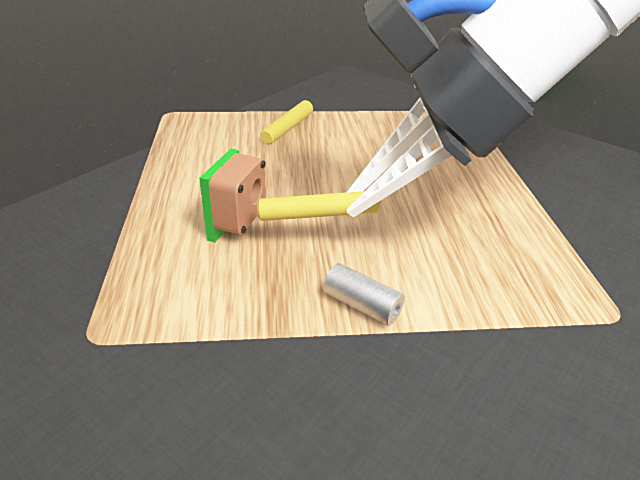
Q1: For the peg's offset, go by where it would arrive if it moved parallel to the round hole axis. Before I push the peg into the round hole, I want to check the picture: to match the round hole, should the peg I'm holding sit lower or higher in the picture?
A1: higher

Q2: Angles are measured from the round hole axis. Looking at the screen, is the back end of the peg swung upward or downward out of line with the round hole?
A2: upward

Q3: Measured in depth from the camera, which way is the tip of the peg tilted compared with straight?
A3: Toward the camera

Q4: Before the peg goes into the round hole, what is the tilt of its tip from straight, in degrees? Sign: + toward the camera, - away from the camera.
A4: +13.7°

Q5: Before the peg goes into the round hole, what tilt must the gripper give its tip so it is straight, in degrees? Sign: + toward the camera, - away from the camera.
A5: -13.7°

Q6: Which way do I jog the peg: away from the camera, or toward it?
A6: away

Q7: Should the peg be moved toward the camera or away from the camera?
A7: away from the camera
